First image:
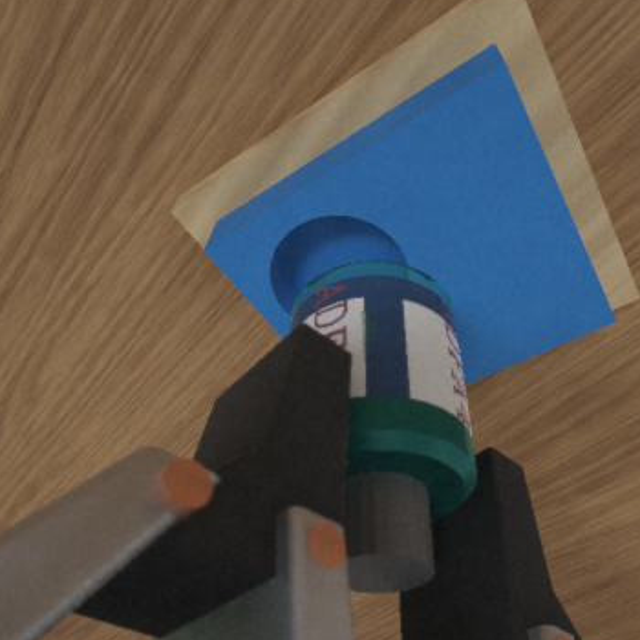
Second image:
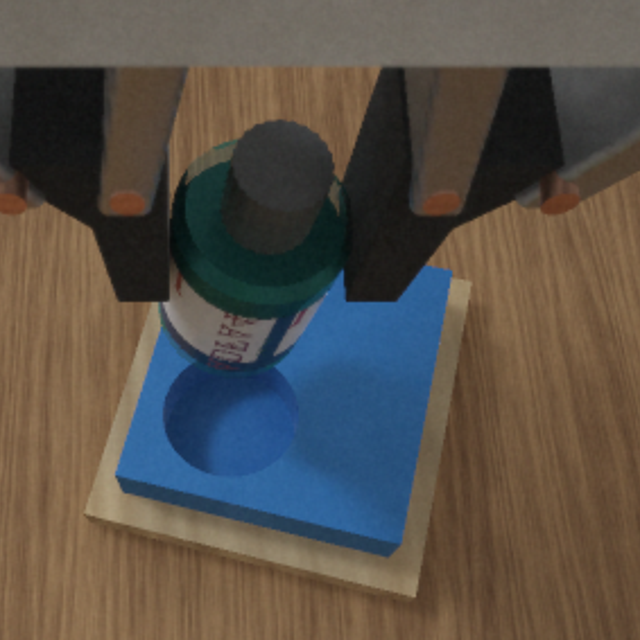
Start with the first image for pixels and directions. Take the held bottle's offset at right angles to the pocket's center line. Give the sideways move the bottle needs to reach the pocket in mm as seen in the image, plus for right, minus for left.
-7.3 mm
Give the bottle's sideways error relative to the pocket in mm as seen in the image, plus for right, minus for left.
+7.3 mm
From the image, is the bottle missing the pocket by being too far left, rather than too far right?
No
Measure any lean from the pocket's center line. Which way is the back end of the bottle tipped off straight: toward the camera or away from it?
The back end is tipped away from the camera.
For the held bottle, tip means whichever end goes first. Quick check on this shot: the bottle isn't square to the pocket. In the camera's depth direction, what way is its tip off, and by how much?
Toward the camera, 10°
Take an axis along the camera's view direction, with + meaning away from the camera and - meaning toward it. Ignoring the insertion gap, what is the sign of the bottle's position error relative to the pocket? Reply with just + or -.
-
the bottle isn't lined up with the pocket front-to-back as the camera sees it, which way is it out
forward, toward the camera
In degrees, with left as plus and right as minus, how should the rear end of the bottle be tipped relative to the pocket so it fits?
+3°
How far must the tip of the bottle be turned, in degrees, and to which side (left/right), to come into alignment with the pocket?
3 degrees, right
